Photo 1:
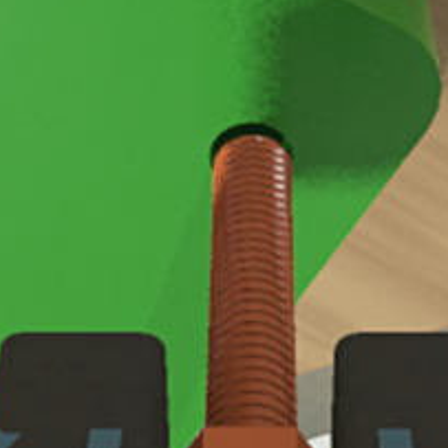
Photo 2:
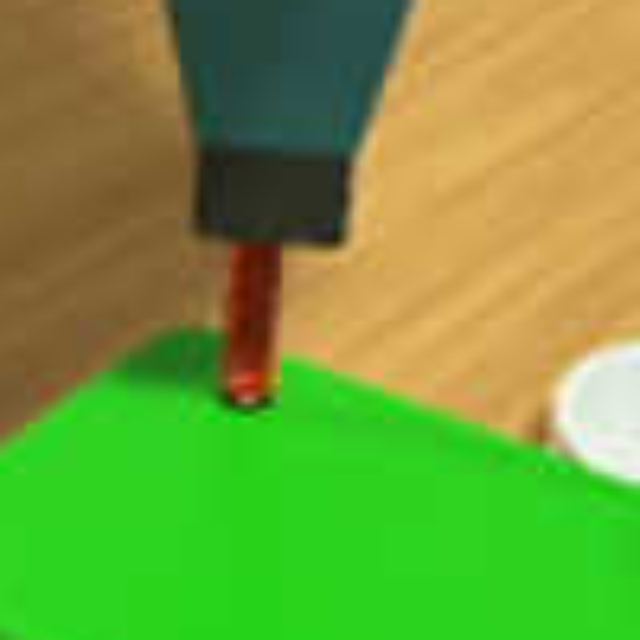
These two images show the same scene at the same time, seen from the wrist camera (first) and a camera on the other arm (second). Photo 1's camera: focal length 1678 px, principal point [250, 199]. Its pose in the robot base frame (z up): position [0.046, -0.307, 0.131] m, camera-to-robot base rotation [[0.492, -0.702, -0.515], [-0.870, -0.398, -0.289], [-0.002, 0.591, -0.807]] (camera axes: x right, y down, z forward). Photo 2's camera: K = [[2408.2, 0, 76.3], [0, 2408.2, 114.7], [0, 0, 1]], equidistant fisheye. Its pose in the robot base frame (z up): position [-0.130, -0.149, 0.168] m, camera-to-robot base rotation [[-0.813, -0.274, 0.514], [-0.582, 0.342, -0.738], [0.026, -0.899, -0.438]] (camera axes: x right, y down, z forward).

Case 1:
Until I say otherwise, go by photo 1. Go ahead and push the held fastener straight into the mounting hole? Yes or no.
Yes. It's lined up and straight, so push it straight in.
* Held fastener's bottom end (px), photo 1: [252, 165]
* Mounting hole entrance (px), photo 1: [251, 157]
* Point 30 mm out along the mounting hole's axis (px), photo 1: [250, 432]
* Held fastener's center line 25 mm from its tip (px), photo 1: [251, 389]
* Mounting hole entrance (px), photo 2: [245, 396]
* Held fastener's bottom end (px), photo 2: [245, 387]
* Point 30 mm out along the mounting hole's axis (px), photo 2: [262, 153]
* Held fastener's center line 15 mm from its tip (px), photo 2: [254, 269]
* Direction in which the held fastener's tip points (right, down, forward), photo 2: [-0.03, 0.90, 0.44]
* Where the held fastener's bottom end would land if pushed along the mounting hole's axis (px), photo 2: [245, 395]
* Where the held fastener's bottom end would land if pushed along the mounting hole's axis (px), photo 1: [252, 157]
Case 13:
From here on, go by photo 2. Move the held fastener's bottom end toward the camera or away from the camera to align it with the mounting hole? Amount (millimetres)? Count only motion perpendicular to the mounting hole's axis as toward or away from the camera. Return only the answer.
Toward, 0.1 mm
